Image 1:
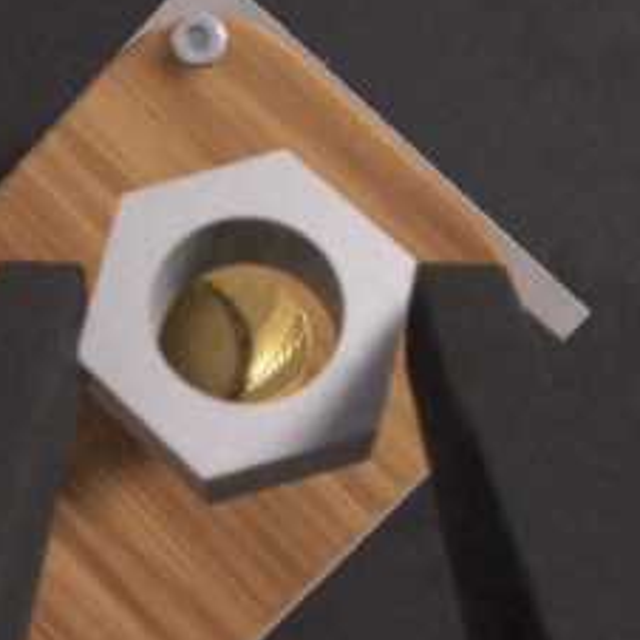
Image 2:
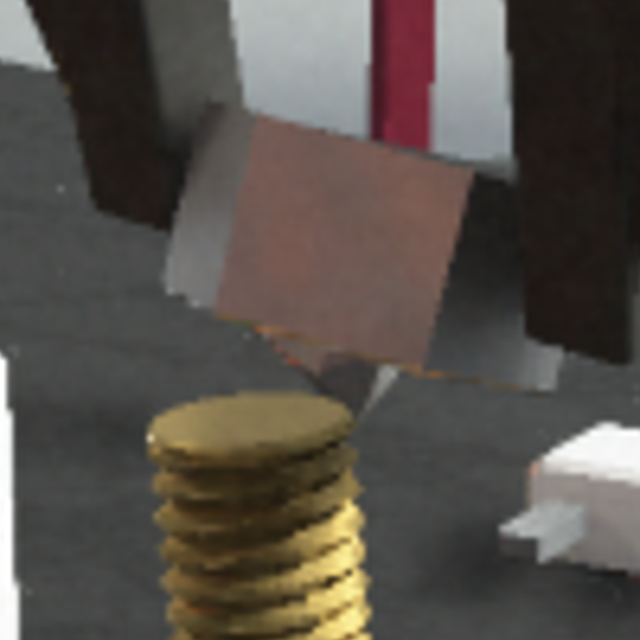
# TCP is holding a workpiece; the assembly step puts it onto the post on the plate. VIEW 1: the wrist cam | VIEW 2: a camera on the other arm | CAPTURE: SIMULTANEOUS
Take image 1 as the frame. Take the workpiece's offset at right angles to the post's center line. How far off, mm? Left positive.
-7 mm
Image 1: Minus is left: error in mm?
7 mm
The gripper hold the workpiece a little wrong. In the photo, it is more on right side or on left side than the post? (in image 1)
Right side
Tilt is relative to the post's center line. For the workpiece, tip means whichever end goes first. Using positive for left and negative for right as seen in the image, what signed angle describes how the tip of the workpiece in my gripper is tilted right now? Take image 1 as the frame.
11°
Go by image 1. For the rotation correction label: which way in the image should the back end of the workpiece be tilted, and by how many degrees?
Left, 11°
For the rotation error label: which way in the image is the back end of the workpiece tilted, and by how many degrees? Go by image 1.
Right, 11°
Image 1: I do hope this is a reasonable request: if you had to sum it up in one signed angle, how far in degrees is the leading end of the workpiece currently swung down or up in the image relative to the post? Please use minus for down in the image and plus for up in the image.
-17°
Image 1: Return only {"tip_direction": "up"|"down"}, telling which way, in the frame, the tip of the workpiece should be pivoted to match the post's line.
{"tip_direction": "up"}
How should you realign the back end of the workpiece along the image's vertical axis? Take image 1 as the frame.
Tilt it down
